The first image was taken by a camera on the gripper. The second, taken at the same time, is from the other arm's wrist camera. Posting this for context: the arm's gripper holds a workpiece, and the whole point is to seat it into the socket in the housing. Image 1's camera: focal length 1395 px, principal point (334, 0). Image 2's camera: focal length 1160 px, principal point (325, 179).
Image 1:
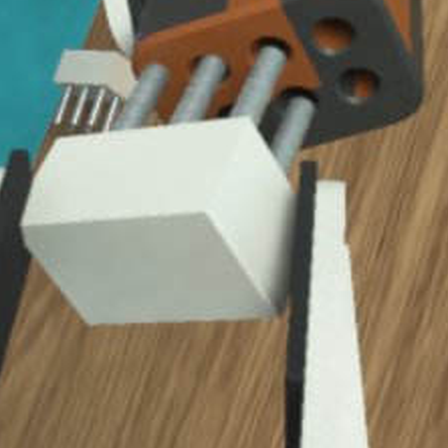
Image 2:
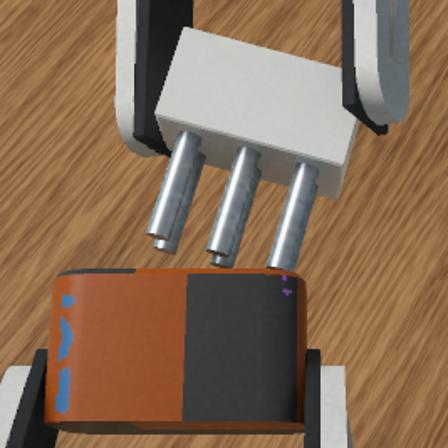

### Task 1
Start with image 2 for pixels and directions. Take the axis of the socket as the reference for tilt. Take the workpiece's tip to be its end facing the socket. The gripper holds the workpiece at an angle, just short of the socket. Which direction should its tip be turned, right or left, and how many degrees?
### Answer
Right, 15 degrees
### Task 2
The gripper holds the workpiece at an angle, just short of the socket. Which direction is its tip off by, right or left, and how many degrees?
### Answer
Left, 15 degrees
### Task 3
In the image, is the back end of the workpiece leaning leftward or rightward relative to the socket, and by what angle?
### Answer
Rightward, 15°
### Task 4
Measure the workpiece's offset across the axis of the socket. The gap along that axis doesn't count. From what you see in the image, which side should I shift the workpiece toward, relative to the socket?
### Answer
The left
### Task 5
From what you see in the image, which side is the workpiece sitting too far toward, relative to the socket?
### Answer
The right
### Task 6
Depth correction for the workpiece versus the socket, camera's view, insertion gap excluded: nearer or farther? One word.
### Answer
farther
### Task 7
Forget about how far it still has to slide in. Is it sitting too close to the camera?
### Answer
Yes
